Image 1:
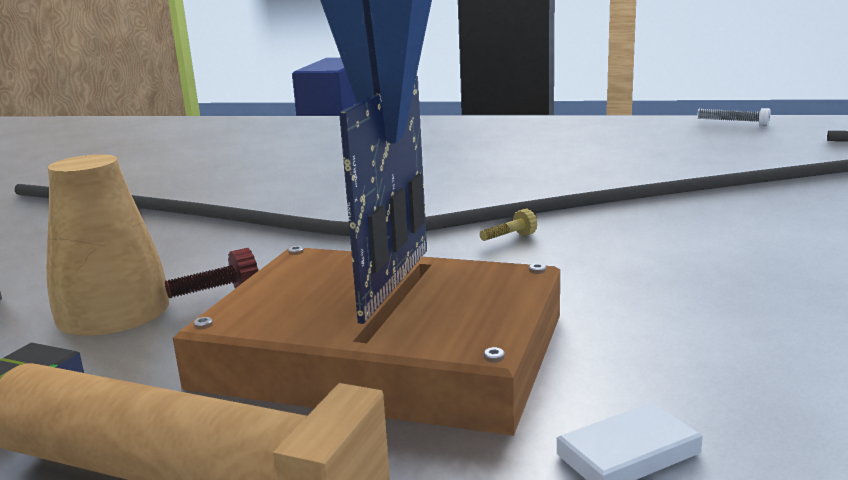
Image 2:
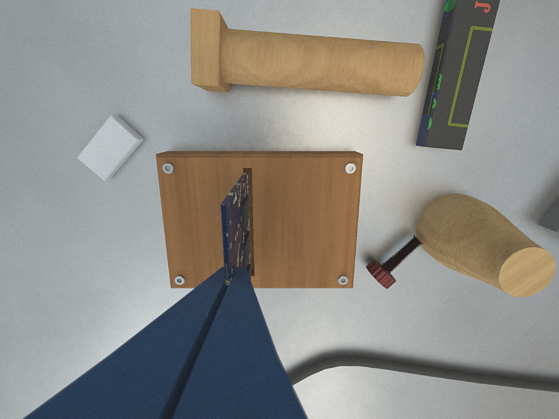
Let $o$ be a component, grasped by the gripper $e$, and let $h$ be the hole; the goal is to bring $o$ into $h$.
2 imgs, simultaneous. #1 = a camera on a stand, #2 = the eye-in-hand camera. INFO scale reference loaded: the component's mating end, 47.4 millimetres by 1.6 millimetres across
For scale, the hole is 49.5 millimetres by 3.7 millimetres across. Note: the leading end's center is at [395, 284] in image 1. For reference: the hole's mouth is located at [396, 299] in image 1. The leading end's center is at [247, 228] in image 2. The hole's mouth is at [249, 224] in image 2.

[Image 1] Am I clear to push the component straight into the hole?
Yes. It's lined up and straight, so slide it straight in.
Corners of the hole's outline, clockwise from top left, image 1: [419, 263], [431, 264], [367, 343], [352, 341]
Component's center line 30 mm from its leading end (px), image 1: [388, 172]
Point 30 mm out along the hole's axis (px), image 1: [388, 188]
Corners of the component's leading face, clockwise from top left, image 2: [243, 173], [247, 173], [251, 278], [247, 278]
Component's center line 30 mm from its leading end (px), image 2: [238, 259]
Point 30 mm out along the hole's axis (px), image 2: [240, 253]
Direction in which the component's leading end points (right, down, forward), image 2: [0.00, -0.28, 0.96]
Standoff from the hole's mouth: 4 mm
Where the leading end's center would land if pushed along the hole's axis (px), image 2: [248, 225]
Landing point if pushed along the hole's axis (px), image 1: [396, 299]
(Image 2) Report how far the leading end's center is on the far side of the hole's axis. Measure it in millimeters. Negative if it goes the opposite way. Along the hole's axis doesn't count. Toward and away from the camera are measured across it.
0
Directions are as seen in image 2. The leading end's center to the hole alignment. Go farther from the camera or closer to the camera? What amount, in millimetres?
0 mm
